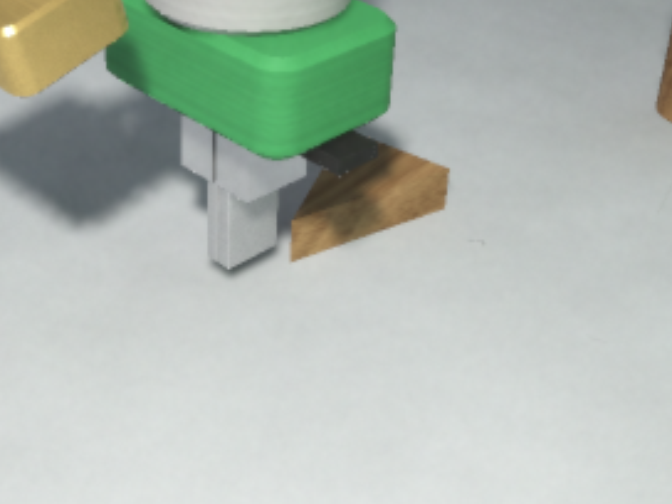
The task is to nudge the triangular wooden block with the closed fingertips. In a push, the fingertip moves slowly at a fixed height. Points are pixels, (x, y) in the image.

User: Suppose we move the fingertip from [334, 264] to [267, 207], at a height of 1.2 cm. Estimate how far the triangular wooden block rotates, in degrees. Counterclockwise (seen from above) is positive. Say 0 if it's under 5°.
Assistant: -34
